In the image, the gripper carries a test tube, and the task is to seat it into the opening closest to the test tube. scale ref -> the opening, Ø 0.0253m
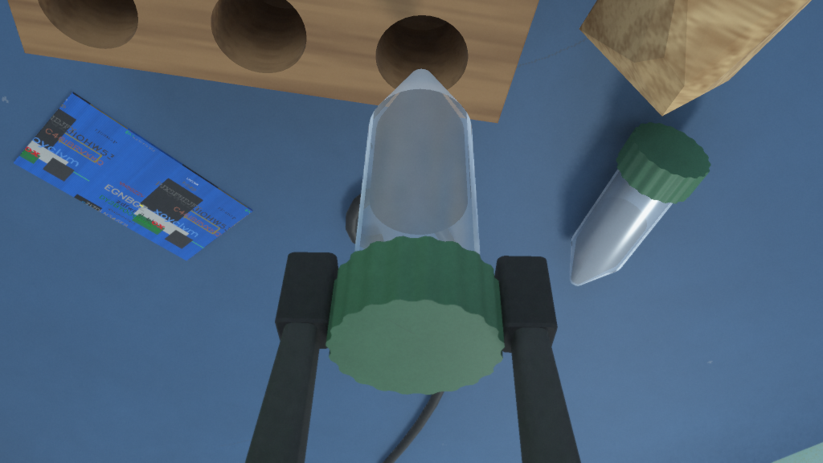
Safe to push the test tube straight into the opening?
Yes. It's lined up and straight, so push it straight in.

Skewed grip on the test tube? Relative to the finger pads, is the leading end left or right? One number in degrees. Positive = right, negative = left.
0
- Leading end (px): (421, 79)
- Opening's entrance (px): (421, 58)
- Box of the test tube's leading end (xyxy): [409, 68, 433, 88]
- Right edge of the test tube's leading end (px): (433, 79)
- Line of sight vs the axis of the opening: 32°
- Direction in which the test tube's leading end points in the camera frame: [0.03, -0.74, 0.68]
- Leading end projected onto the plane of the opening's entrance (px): (421, 57)
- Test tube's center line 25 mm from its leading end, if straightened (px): (420, 139)
